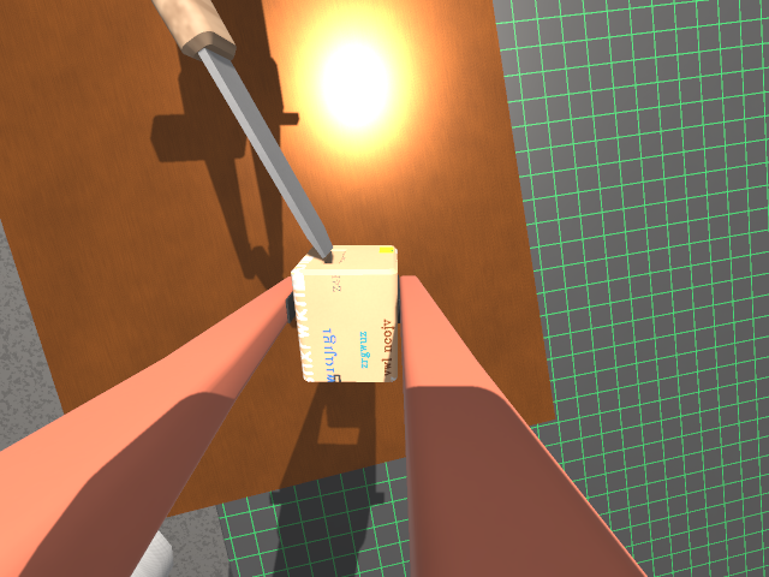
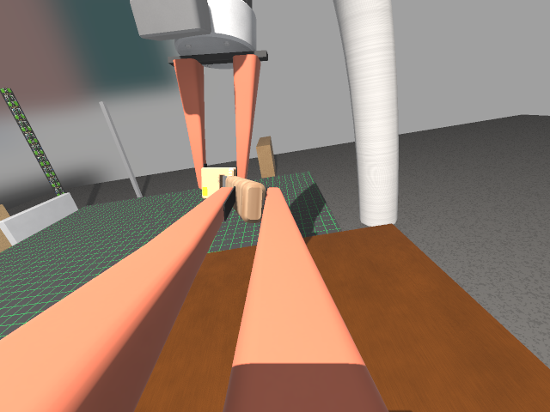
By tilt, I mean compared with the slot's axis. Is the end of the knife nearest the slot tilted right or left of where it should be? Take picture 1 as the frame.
right

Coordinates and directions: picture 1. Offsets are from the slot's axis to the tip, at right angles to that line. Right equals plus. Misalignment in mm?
-2.0 mm

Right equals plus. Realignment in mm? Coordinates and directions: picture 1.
2.0 mm

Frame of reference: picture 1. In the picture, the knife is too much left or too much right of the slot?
Too much left

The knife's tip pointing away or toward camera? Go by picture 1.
toward

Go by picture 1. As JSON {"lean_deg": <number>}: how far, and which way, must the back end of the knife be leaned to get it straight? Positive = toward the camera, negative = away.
{"lean_deg": 6.8}
